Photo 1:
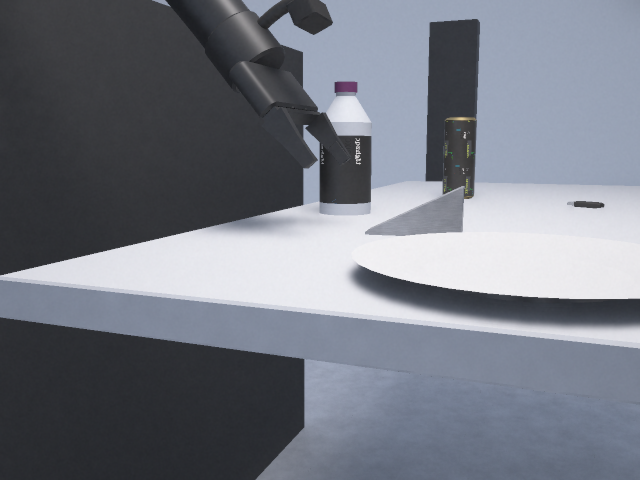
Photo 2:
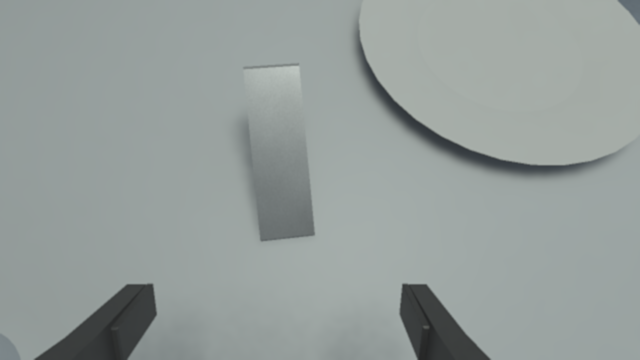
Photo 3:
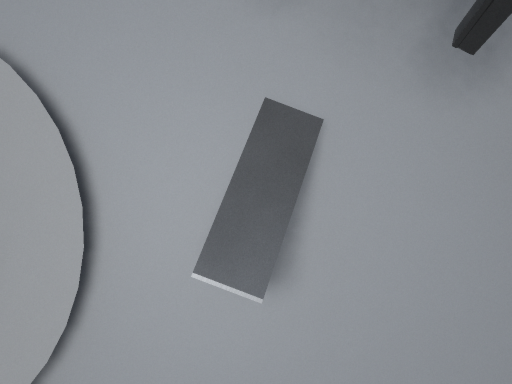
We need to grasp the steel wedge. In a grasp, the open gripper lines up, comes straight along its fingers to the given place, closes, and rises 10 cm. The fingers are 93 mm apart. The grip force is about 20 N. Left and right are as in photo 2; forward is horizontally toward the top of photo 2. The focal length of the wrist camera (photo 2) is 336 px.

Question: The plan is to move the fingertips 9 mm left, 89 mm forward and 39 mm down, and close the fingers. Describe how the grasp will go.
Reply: The fingers miss it, and close on air.
